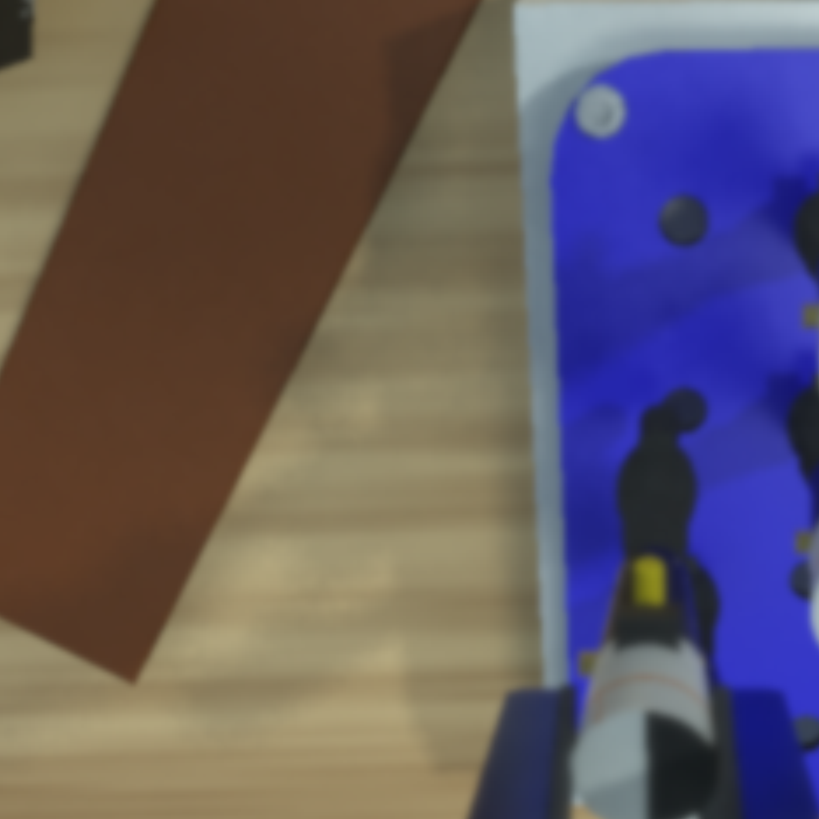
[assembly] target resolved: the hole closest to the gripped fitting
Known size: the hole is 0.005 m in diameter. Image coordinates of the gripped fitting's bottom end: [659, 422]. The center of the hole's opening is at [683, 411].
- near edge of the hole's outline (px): [682, 389]
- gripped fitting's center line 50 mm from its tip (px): [649, 665]
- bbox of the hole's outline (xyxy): [661, 389, 705, 432]
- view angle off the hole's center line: 17°
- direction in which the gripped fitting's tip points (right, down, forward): [0.02, -0.57, 0.82]
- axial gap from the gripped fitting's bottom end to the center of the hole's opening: 8.5 mm
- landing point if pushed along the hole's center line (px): [658, 399]
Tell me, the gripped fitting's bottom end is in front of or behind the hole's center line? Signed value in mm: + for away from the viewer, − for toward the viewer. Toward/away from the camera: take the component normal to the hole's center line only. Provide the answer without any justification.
-1.5
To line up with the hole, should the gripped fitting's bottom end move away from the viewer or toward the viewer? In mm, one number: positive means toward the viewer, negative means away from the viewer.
-1.5
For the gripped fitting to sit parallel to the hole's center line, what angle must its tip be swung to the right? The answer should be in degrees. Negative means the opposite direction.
-2
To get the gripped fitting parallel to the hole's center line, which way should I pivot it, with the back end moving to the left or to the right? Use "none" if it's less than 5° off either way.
none
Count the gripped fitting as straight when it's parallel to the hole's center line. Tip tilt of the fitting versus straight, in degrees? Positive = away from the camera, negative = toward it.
-5°
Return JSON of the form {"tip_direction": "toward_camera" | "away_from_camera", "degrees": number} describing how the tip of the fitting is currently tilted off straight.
{"tip_direction": "toward_camera", "degrees": 5}
